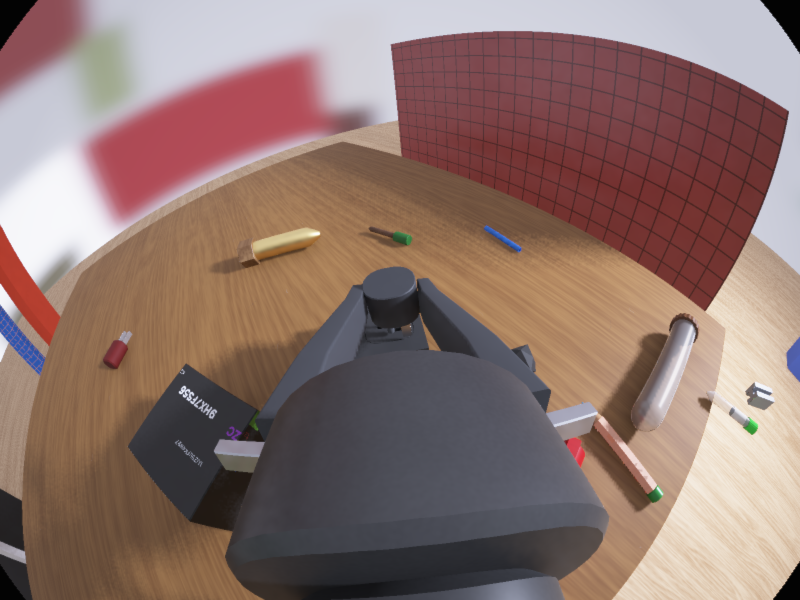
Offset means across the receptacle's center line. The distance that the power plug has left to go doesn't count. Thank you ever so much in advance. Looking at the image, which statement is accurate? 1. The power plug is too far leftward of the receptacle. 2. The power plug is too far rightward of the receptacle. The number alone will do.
2
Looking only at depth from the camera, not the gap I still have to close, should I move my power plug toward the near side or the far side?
Toward the far side.
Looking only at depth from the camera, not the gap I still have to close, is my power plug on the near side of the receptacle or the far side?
It's on the near side.
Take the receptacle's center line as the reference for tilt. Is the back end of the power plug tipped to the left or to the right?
left
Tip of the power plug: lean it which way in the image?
Left
